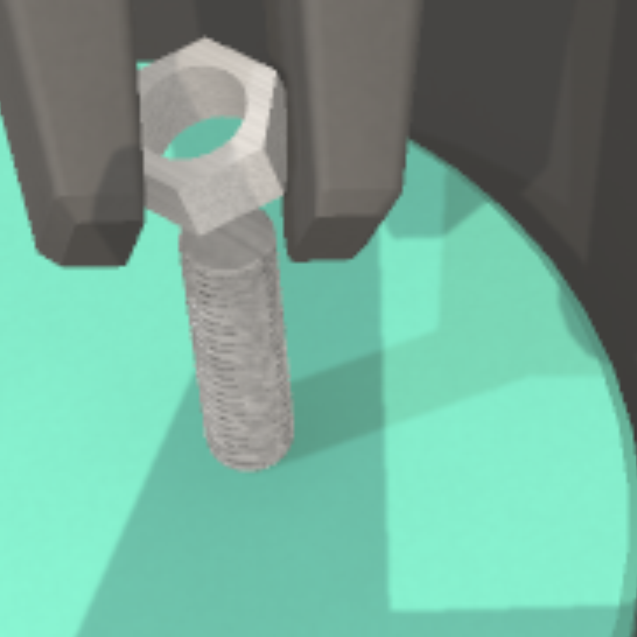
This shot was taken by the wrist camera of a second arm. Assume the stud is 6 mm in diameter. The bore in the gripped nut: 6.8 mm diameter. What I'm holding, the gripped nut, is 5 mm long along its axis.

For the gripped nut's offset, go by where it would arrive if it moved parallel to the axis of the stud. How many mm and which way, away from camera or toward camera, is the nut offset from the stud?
2.7 mm away from the camera.

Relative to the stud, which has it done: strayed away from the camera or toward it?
away

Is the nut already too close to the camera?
No

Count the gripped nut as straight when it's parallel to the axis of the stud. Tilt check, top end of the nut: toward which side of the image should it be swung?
Right

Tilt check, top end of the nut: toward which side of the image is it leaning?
Left

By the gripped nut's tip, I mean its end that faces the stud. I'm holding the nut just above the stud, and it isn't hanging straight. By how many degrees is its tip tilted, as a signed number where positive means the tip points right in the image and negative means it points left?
11°
